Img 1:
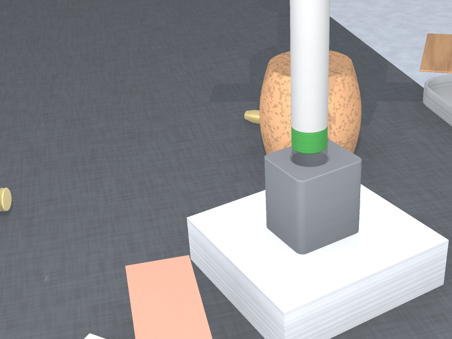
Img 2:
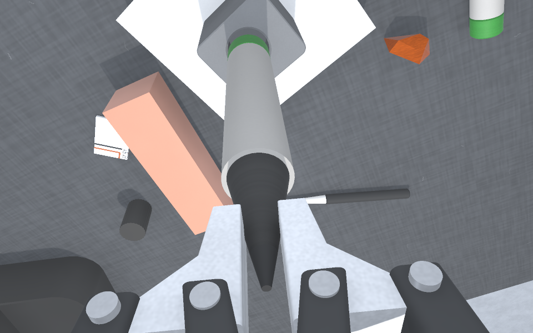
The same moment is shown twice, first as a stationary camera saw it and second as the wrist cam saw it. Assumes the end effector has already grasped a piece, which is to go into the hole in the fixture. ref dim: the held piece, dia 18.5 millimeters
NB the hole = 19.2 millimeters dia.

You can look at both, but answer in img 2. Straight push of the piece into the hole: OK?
Yes. It's lined up and straight, so guide it straight in.

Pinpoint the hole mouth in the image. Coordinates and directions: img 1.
(309, 157)

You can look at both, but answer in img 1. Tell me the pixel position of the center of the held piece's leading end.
(309, 146)

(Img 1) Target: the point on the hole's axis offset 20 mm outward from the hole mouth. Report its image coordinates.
(309, 122)

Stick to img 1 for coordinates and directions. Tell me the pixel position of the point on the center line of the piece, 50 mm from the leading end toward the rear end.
(309, 54)

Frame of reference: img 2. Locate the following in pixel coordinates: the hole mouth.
(248, 50)

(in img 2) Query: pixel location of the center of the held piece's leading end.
(248, 54)

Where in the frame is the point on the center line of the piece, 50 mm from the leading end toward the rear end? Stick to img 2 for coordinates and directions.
(252, 104)

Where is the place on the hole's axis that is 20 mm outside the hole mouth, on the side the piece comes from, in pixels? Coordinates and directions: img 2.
(249, 66)

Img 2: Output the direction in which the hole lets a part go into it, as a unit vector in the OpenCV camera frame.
[-0.06, -0.58, 0.81]

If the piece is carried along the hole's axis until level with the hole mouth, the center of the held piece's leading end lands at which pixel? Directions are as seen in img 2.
(248, 50)

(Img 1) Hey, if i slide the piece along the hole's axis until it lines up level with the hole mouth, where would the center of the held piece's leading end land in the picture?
(309, 157)
